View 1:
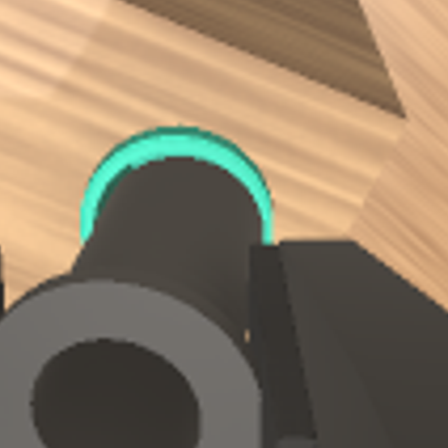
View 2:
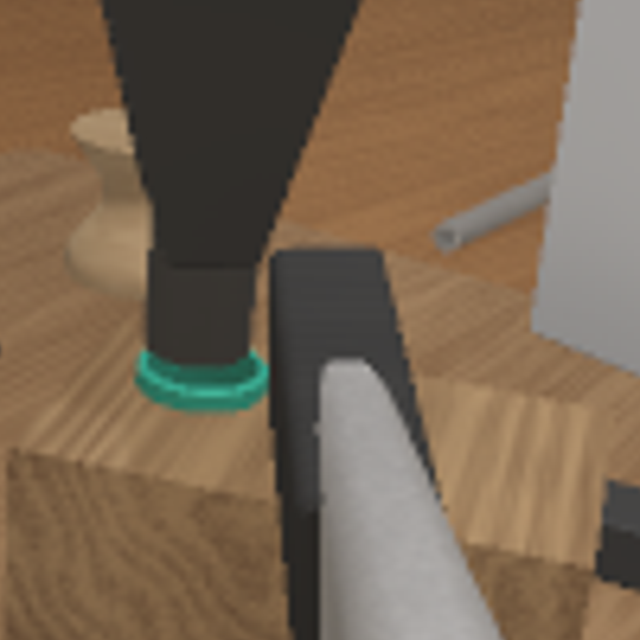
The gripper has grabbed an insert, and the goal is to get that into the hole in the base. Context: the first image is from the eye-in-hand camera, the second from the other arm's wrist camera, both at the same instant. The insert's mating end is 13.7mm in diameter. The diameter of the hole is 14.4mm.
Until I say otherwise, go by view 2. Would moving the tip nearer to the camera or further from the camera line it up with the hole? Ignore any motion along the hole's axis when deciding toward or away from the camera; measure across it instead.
nearer
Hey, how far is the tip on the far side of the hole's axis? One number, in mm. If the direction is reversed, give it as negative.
0.6
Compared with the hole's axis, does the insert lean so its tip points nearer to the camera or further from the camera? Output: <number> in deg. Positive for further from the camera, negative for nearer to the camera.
6
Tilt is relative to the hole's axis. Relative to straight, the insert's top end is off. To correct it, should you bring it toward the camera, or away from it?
away
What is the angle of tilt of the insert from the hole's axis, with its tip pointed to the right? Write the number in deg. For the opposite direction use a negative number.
0
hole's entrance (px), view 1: (175, 229)
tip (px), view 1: (182, 233)
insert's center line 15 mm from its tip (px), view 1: (152, 313)
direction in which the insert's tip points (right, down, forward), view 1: [0.21, -0.43, 0.88]
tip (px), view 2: (197, 341)
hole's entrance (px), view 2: (203, 363)
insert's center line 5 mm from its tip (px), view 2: (199, 306)
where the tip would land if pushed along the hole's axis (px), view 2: (195, 360)
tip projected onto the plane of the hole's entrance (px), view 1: (184, 220)
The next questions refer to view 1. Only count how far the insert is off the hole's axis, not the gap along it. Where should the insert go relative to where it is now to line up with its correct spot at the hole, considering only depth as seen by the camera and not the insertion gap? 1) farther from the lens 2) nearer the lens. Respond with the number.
1
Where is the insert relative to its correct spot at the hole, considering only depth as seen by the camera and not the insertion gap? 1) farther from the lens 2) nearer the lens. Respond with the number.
2
